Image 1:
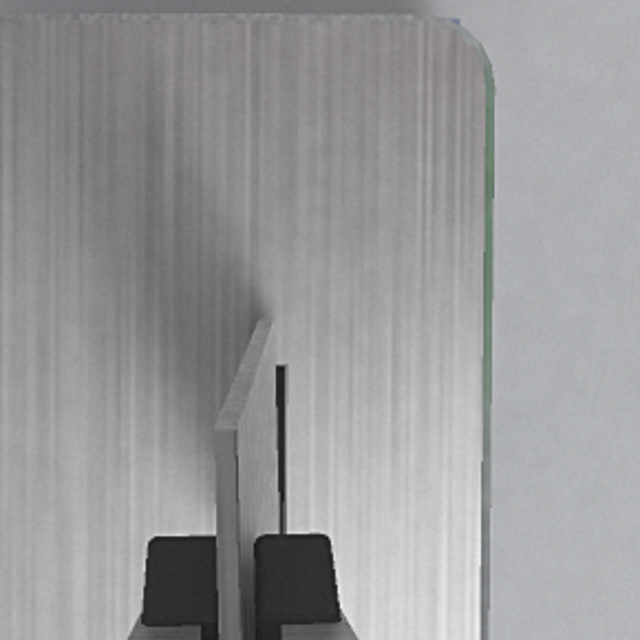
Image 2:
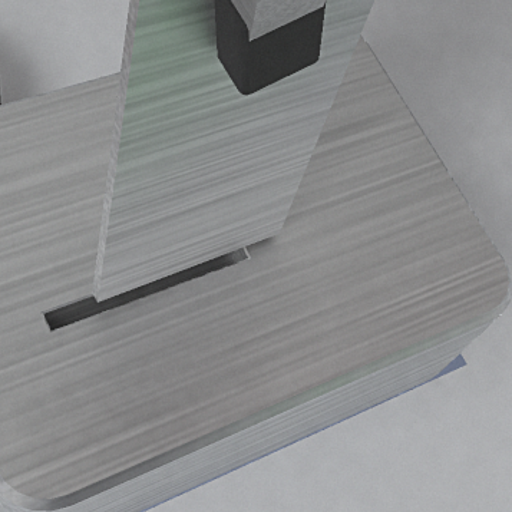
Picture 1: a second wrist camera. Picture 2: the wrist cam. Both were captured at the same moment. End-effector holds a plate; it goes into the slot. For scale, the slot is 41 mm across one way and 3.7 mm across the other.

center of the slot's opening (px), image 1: (271, 505)
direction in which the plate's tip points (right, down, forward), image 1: [0.10, 0.01, 0.99]
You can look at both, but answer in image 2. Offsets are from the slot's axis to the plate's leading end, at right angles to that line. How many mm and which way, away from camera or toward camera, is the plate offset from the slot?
5.6 mm away from the camera.
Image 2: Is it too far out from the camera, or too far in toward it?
Too far out from the camera, 5.6 mm.
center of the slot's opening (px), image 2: (149, 284)
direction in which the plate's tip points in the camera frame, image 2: [-0.20, 0.47, 0.86]
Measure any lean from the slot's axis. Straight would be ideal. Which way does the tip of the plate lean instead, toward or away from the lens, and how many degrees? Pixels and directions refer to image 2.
Toward the lens, 5°
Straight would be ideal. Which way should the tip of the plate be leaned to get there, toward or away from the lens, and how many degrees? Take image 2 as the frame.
Away from the lens, 5°
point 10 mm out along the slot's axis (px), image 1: (274, 526)
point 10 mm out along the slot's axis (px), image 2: (156, 259)
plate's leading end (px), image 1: (270, 454)
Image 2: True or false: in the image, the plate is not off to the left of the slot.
True
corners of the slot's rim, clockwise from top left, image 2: (43, 313), (240, 241), (248, 257), (51, 330)
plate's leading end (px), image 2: (189, 262)
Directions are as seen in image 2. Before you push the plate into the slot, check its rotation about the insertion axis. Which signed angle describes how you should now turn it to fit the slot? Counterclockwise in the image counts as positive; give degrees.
-2°
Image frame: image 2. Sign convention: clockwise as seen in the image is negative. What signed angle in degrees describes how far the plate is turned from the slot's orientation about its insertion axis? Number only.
2
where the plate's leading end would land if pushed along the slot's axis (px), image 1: (269, 450)
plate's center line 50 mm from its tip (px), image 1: (250, 551)
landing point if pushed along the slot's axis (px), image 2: (187, 268)
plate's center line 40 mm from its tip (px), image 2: (229, 121)
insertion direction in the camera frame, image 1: [0.02, -0.03, 1.00]
